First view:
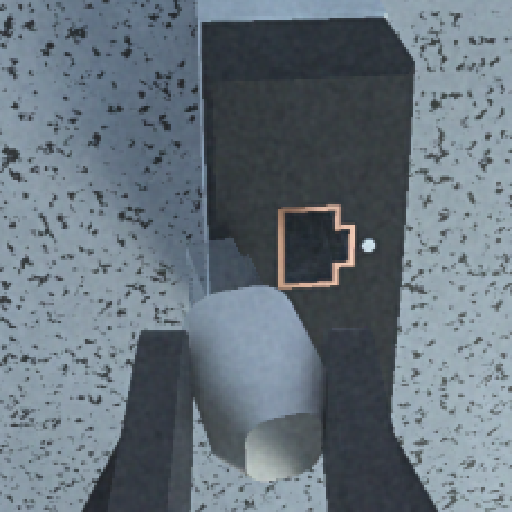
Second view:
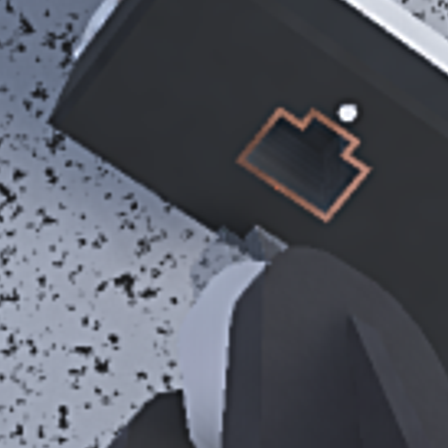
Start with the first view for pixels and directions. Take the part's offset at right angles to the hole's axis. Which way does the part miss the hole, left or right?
left

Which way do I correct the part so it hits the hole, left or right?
right

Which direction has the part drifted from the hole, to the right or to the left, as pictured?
It has drifted to the left.

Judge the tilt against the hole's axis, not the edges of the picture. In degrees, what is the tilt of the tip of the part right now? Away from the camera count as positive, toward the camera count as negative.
-4.1°

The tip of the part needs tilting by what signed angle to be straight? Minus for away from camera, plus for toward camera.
-4.1°

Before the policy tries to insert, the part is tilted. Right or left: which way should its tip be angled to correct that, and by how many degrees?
Right, 11.3 degrees
